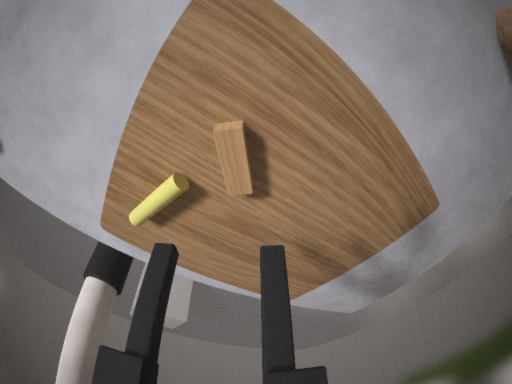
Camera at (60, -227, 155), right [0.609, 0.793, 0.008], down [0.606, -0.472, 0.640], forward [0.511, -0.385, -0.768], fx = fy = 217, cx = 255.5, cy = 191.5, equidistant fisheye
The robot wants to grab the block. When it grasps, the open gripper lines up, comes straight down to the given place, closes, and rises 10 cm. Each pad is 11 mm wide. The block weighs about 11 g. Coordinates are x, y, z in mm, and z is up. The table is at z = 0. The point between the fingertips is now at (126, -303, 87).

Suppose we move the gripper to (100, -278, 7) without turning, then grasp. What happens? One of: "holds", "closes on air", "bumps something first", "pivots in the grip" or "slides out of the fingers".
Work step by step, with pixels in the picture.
Open fingertips: (200, 130) and (263, 128)
Their height above the table: 7 mm
Way in: clear.
The fingers overlap it by 8 mm from their tips.
Width at the pads: 21 mm
Once gripped, the pads press on it head-on.
Weight: about 11 g
Center of mass: (234, 160), 27 mm horizontally from the middle of where it's gripped
The pads can hold that.
Answer: holds
